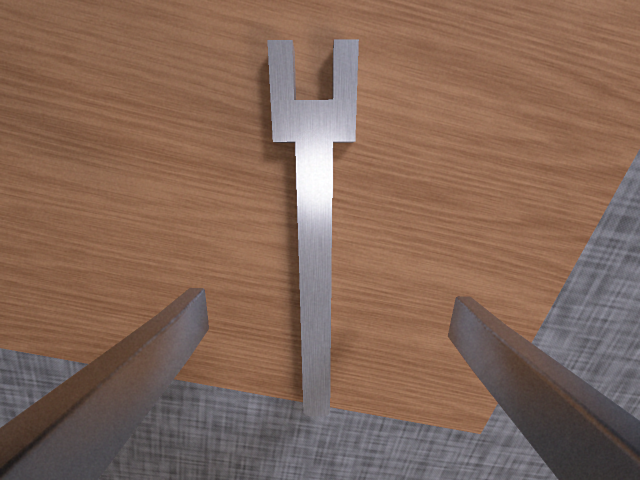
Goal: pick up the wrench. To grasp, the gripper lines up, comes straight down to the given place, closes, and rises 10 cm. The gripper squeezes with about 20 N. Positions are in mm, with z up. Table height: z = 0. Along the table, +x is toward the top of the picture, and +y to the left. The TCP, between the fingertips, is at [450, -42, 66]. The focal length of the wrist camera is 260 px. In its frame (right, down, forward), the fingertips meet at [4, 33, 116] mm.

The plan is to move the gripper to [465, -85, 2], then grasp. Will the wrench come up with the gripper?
No

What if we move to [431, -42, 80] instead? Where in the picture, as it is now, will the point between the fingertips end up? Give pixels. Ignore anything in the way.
[329, 370]

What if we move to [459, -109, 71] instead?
[489, 299]

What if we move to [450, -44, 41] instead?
[331, 286]
